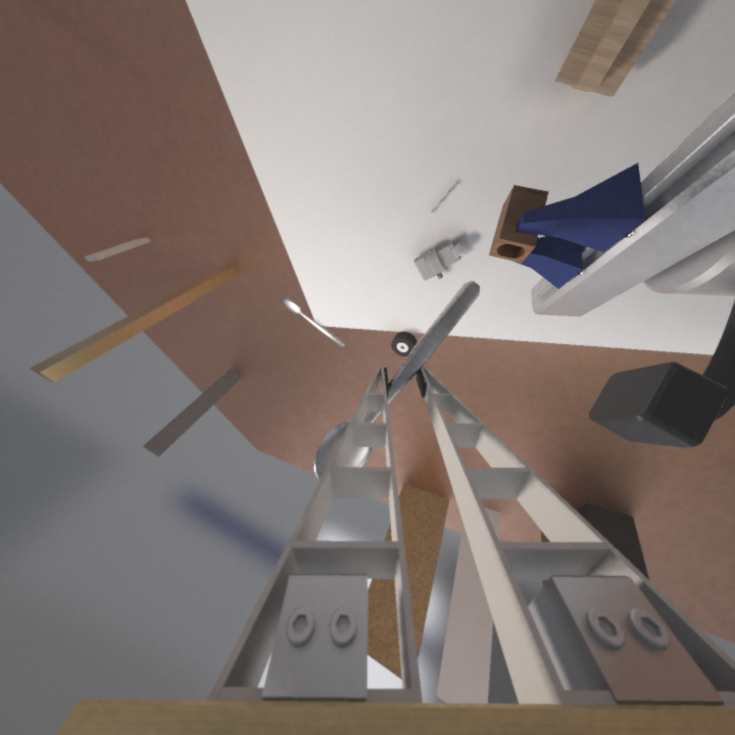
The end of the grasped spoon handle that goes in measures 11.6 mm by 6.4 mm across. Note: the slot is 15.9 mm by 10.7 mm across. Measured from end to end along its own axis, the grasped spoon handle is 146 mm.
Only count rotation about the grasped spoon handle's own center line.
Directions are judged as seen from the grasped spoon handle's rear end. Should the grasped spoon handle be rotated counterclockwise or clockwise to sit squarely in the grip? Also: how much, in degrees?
counterclockwise, 9°
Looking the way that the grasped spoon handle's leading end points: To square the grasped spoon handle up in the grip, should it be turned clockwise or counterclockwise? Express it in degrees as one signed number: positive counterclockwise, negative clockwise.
9
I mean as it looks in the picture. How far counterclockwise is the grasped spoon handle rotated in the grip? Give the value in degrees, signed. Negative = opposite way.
-9
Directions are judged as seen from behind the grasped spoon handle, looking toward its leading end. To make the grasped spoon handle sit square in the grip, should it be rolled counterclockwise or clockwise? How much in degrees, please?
counterclockwise, 9°
